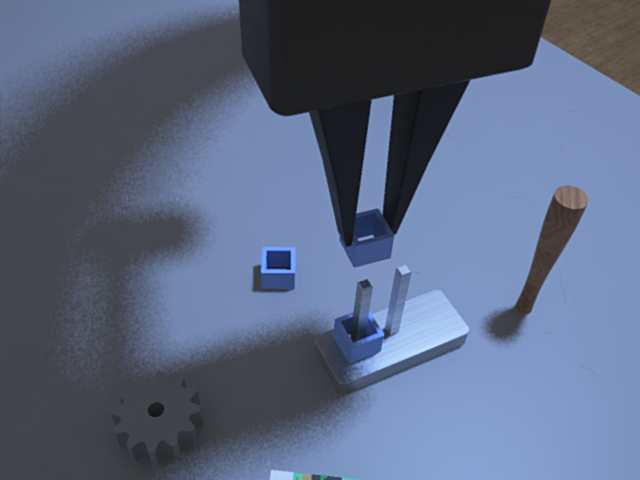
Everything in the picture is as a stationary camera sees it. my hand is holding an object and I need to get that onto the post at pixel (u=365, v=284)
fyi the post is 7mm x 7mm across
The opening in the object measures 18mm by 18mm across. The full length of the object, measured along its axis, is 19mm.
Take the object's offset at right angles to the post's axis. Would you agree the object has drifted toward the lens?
No
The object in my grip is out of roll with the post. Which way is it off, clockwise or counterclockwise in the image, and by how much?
Clockwise, by 5.8°.
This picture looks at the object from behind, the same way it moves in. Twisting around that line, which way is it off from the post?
Clockwise.
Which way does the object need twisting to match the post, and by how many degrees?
Counterclockwise, 5.8°
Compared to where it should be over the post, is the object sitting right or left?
left
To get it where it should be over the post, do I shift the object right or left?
right
